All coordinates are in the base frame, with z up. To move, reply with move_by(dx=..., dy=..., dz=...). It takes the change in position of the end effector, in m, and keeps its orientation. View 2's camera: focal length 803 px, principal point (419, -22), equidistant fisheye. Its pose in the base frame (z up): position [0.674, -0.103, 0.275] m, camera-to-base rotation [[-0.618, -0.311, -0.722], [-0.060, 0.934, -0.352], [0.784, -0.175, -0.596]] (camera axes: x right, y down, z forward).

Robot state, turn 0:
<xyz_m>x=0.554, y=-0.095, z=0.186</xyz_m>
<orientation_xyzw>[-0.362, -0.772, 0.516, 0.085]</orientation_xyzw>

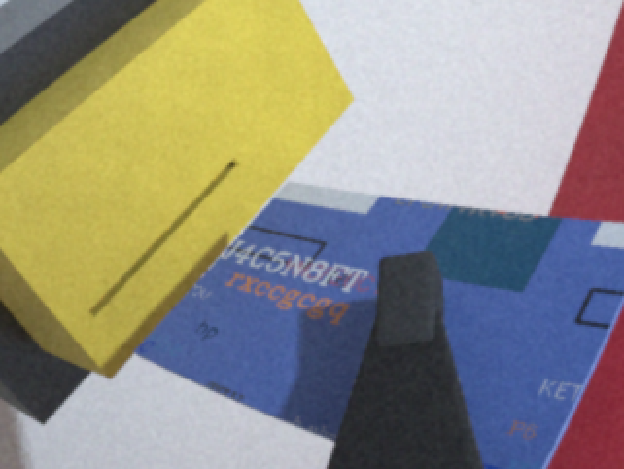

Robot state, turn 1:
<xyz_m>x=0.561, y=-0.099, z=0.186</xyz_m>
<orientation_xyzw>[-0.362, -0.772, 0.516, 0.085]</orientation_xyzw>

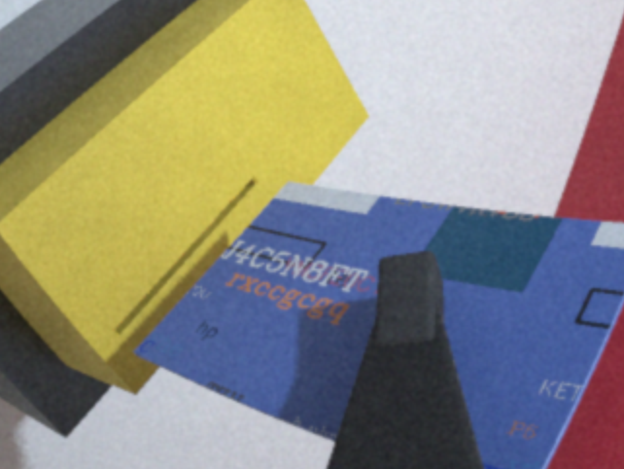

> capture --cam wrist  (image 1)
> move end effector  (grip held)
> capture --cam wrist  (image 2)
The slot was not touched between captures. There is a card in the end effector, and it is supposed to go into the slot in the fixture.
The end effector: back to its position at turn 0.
move_by(dx=-0.007, dy=0.004, dz=0.000)

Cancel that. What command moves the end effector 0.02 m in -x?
move_by(dx=-0.020, dy=0.000, dz=0.000)

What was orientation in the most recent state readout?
[-0.362, -0.772, 0.516, 0.085]
